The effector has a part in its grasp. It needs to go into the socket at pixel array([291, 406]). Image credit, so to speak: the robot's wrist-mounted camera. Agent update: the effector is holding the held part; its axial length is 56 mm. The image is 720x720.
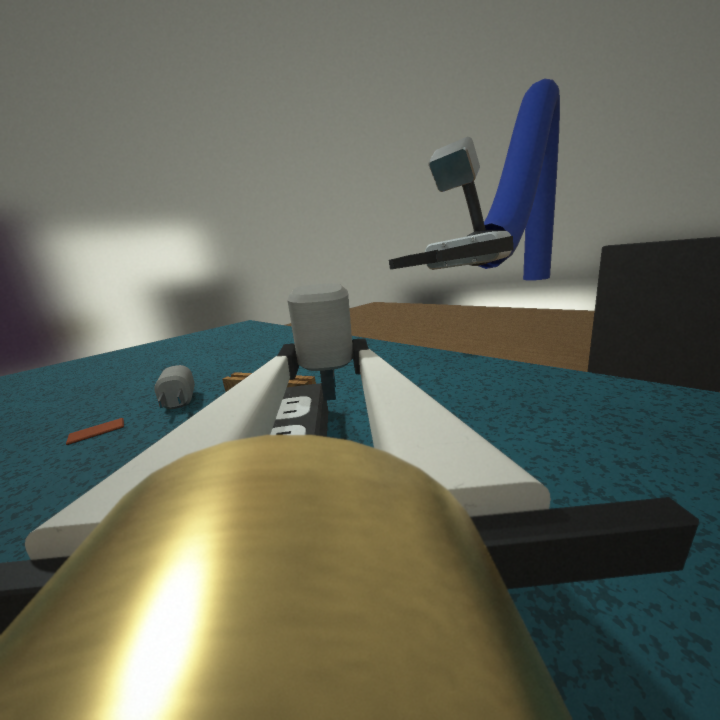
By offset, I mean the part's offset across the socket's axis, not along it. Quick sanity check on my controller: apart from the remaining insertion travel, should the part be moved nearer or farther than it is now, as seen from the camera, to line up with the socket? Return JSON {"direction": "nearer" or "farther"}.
{"direction": "farther"}
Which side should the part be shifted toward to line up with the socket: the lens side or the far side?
the far side
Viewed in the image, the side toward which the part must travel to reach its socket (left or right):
Left
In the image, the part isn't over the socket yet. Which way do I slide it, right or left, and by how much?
Left, 22 mm
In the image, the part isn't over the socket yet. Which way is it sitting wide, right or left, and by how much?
Right, 22 mm
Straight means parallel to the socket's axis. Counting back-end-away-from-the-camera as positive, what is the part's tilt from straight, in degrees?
-8 degrees
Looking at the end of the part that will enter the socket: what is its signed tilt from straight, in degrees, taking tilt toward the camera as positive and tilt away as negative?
-8°
